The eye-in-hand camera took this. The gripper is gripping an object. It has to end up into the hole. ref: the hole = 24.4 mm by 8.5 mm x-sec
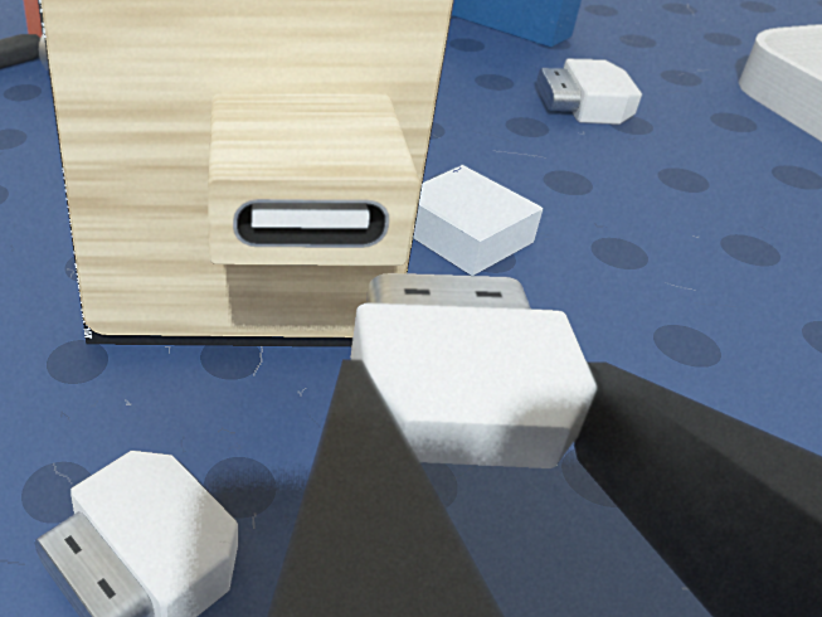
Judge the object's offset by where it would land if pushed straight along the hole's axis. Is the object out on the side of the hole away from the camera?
Yes
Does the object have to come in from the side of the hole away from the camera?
Yes
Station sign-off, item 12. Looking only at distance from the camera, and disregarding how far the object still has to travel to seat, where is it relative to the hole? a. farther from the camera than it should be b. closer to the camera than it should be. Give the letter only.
a
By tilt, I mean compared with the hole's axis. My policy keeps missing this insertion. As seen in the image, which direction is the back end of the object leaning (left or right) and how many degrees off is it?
Left, 3 degrees
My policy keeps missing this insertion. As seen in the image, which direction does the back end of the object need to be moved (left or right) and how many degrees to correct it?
Right, 3 degrees
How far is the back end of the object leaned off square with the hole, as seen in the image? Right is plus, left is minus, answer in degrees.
-3°
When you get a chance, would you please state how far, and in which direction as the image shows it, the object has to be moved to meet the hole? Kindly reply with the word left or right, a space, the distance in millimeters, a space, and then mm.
left 17.9 mm
